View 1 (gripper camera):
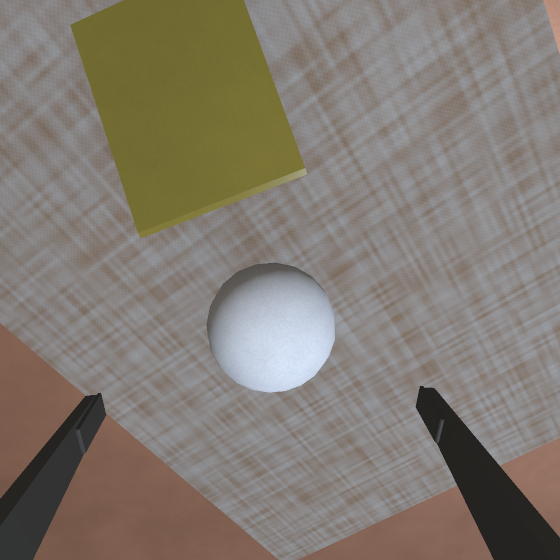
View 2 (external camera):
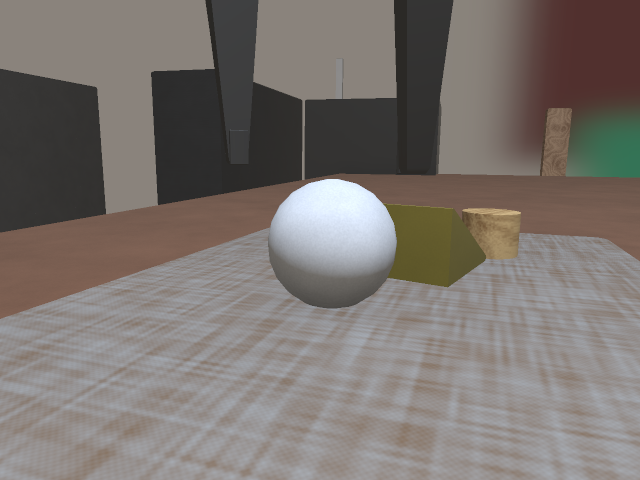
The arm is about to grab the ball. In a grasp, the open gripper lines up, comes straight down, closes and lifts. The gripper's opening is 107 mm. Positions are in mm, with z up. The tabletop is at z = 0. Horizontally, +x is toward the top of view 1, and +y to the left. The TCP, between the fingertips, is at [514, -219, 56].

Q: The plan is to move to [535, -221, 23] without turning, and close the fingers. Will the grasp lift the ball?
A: Yes.

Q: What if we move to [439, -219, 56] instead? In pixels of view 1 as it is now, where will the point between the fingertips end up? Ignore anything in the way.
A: [267, 539]

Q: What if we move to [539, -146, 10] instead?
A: [90, 283]

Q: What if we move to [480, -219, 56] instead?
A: [265, 470]
